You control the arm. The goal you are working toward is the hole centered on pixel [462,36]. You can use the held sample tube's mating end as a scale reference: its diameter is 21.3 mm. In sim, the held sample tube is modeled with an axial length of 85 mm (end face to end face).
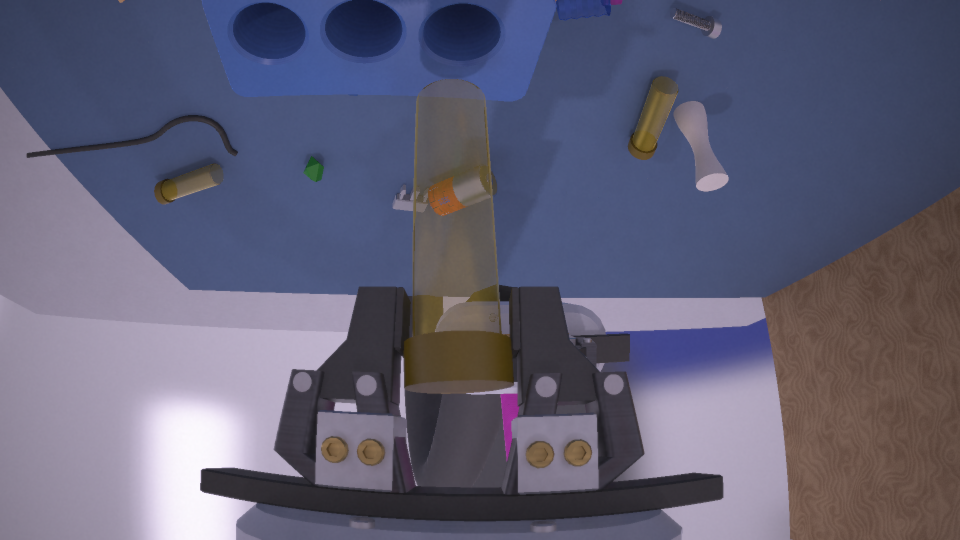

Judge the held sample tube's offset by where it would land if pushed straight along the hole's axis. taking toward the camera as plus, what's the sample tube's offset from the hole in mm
-14.2 mm

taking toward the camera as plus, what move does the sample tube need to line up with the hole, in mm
+14.2 mm

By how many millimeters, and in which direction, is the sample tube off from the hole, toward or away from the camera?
14.2 mm away from the camera

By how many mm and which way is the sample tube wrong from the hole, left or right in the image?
3.8 mm left

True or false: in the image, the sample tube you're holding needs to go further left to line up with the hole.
False
